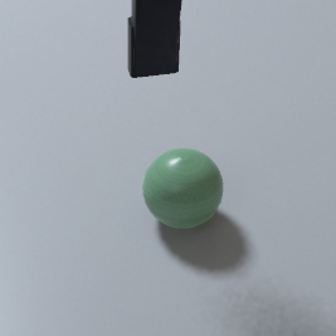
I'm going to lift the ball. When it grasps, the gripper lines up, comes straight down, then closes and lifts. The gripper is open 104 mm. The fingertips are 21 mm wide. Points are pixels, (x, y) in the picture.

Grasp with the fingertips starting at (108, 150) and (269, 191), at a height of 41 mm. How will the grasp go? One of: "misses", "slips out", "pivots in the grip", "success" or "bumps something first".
slips out
